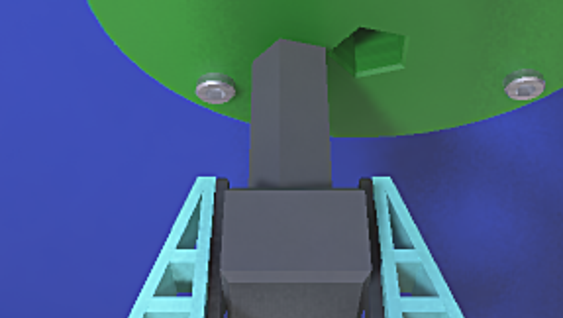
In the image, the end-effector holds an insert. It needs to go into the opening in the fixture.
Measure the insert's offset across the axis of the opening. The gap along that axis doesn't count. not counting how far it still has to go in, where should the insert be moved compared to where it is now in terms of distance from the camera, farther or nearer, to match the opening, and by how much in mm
farther, 1.2 mm

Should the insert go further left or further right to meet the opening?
right

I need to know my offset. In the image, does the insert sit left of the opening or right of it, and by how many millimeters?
Left of it, 12.8 mm

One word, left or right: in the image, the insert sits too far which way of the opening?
left
